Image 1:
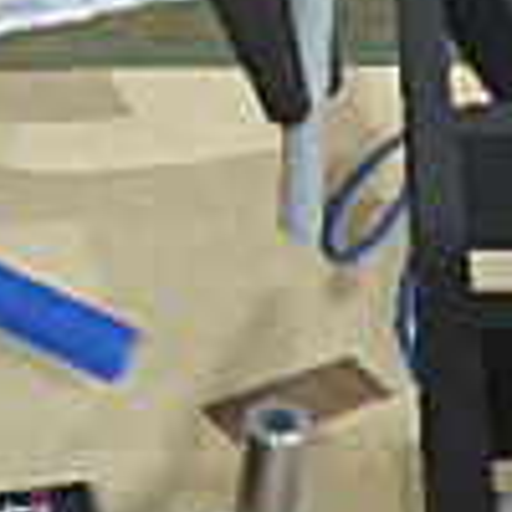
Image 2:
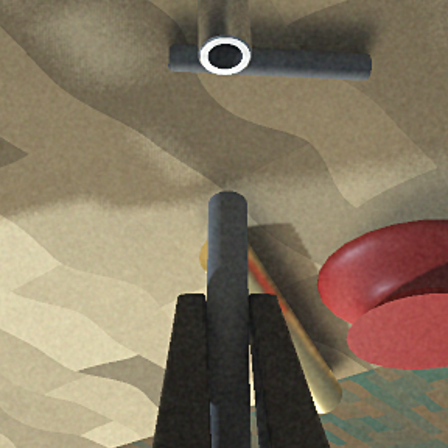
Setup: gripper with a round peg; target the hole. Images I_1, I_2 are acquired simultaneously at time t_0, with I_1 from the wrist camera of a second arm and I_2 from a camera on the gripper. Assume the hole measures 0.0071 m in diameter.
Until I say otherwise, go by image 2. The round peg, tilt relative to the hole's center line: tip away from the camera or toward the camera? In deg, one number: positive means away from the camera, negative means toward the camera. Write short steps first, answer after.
Tip at x=227, y=200
30 mm back along its center line: x=227, y=350
If it were straight, that would be at x=230, y=355
The difference has a component of 5.0 px toward the camera
At about 2.98 px/mm, that's 5.0 / 2.98 = 1.7 mm
Its rear end leans asin(1.7 / 30) = 3° that way, so its tip points away from the camera
So: 3
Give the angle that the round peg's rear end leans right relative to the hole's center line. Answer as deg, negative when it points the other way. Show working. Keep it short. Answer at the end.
Tip at x=227, y=200
30 mm back along its center line: x=227, y=350
If it were straight, that would be at x=230, y=355
The difference has a component of 3.2 px left
At about 6.48 px/mm, that's 3.2 / 6.48 = 0.5 mm
Its rear end leans asin(0.5 / 30) = 1° that way, so its tip points right
So: -1
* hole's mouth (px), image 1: x=277, y=419
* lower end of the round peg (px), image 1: x=300, y=230
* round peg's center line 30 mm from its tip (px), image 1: x=307, y=53
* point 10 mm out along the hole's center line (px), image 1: x=282, y=368
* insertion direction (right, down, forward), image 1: [-0.11, 0.93, 0.36]
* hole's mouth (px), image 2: x=225, y=56
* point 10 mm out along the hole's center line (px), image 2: x=225, y=92
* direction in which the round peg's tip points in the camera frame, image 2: [0.03, -0.77, 0.64]
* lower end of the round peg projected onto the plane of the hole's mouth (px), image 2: x=225, y=58
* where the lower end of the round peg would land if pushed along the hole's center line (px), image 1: x=280, y=420
